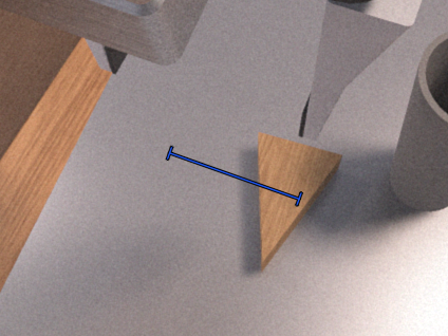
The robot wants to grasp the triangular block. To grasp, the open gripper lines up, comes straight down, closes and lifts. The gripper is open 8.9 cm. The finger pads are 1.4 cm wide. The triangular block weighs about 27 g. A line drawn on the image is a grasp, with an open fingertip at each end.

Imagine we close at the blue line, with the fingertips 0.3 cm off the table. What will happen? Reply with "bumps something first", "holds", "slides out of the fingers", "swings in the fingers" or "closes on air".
bumps something first
